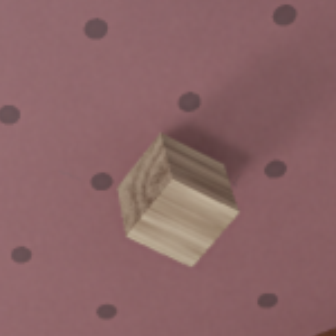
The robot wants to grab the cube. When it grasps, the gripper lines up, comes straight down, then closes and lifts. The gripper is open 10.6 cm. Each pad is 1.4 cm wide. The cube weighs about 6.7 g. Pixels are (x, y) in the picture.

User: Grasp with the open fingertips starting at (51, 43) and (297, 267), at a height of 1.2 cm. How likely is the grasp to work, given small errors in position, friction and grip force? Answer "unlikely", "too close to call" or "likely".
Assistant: likely
